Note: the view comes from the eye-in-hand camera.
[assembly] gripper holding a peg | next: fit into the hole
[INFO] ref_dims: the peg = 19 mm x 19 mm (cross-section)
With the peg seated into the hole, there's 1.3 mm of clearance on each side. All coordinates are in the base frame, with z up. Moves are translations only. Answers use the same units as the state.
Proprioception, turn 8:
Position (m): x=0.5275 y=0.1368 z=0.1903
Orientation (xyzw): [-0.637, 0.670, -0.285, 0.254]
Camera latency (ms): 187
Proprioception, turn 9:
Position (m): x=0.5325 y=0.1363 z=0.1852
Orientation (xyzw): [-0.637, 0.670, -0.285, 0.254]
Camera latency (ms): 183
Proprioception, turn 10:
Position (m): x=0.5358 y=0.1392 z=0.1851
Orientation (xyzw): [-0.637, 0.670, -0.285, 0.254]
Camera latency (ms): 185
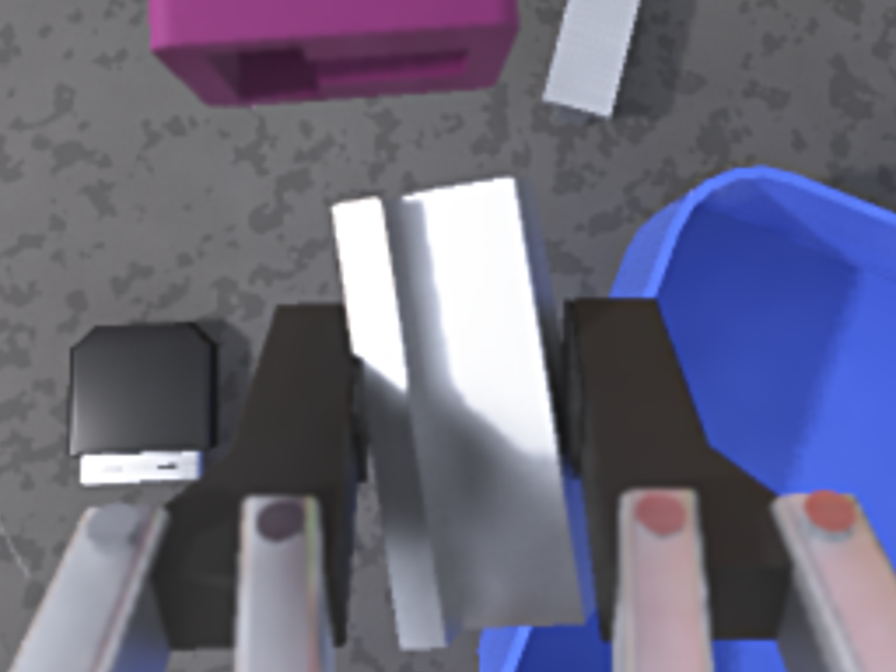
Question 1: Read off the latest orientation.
[-0.637, 0.670, -0.285, 0.254]
